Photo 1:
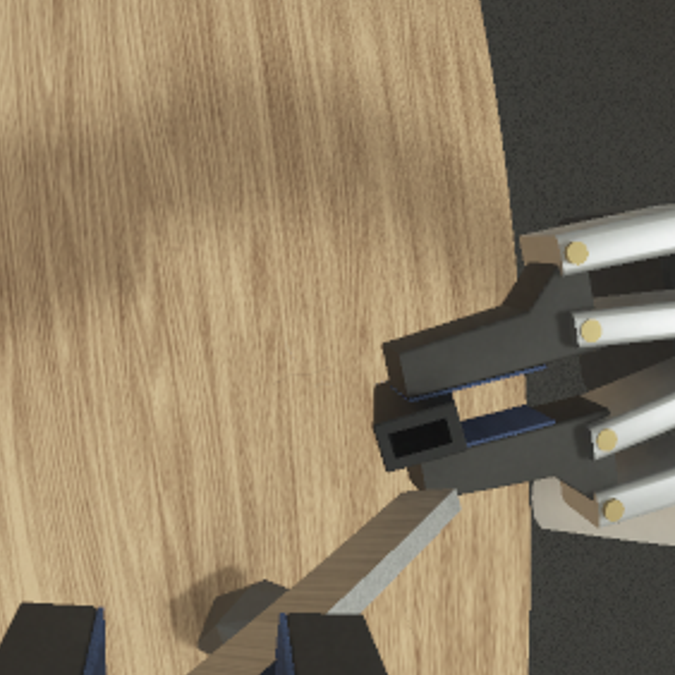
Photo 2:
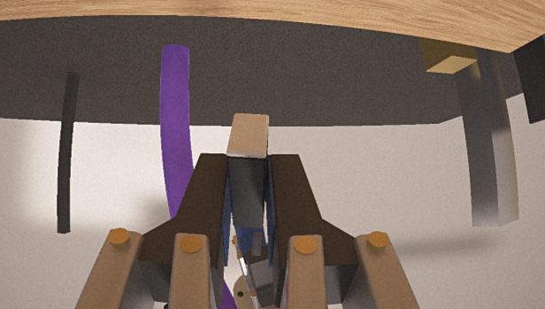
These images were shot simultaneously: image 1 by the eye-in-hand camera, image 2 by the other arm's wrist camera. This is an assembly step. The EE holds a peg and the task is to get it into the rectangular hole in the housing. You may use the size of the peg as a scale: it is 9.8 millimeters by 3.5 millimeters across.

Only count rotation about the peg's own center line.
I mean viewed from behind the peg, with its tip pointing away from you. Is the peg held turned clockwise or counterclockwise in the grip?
Counterclockwise
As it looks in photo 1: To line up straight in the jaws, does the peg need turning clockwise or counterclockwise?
Clockwise
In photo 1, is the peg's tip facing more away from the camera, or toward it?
Away
